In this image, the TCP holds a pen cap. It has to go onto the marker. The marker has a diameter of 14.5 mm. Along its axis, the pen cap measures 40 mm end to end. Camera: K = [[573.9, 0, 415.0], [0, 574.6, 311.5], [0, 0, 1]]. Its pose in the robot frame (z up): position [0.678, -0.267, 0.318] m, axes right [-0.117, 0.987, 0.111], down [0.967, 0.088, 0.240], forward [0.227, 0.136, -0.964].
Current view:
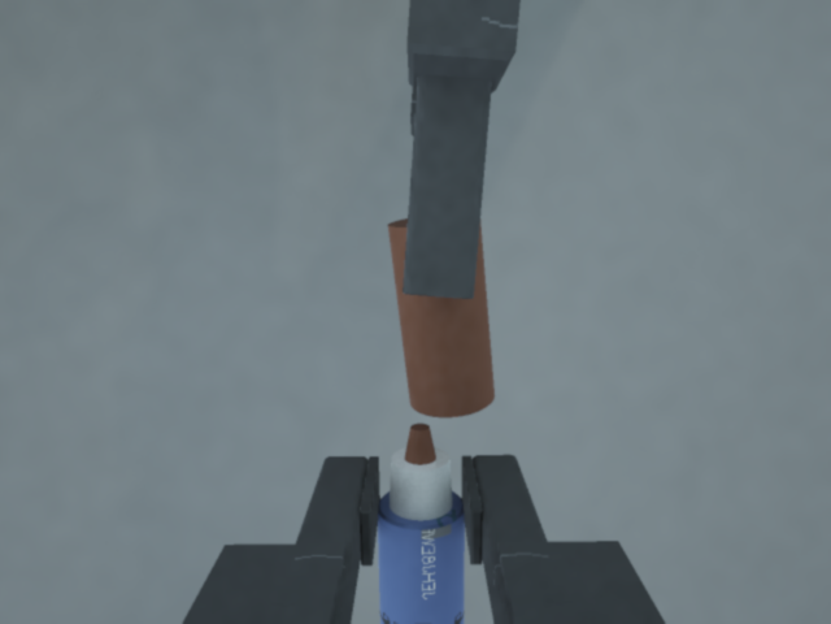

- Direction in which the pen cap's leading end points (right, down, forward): [0.11, 0.96, 0.27]
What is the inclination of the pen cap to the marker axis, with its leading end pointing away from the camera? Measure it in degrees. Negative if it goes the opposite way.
5
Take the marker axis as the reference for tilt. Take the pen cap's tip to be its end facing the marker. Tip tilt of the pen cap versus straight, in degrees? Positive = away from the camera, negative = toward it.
+5°
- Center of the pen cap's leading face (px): (452, 398)
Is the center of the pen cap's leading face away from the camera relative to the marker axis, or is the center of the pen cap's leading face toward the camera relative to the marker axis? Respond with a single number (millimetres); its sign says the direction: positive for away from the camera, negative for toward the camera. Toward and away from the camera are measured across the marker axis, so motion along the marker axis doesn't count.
1
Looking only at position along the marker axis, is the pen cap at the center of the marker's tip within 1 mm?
No
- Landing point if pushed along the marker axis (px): (452, 425)
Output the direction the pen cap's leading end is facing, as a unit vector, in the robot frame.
[0.97, 0.23, -0.02]
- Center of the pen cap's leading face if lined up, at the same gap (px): (419, 400)
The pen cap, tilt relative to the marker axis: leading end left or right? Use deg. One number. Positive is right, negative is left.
6
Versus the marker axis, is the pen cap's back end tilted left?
Yes
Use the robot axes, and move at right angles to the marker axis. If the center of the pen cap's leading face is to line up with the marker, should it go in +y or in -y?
-y
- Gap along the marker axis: 6 mm
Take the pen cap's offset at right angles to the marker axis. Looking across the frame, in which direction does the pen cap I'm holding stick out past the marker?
To the right.
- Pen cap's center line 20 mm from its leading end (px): (443, 312)
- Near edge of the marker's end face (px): (419, 430)
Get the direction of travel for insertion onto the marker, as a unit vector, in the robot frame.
[0.99, 0.12, 0.06]
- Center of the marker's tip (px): (420, 426)
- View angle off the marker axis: 68 deg
